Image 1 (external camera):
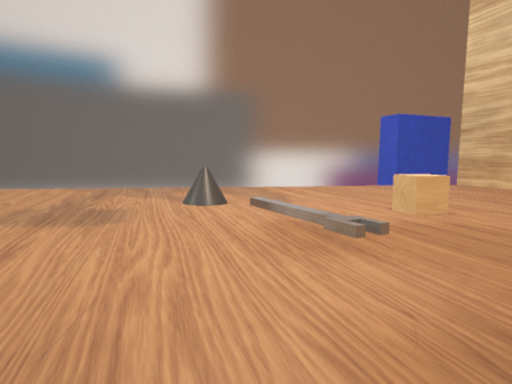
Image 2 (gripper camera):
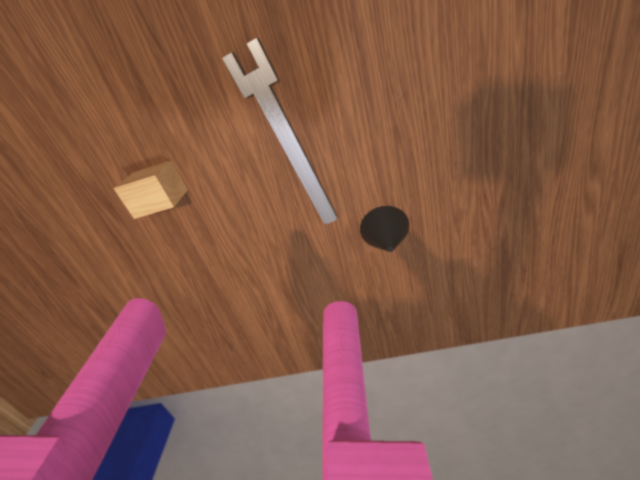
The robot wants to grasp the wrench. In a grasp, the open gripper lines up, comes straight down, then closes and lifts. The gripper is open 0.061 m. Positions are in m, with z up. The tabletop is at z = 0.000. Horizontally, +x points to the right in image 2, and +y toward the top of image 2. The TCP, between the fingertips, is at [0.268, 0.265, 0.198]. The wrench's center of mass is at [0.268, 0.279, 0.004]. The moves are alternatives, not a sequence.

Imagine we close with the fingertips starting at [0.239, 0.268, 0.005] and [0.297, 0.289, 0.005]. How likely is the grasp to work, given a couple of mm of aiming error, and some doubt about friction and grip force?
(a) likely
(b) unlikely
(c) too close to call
a

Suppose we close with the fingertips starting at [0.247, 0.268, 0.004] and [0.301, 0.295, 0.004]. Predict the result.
It's held firmly, and lifts cleanly.

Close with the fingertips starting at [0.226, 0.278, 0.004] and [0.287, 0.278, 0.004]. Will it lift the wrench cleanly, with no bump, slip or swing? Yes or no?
Yes

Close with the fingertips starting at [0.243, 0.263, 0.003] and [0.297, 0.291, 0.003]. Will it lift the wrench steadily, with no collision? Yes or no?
Yes
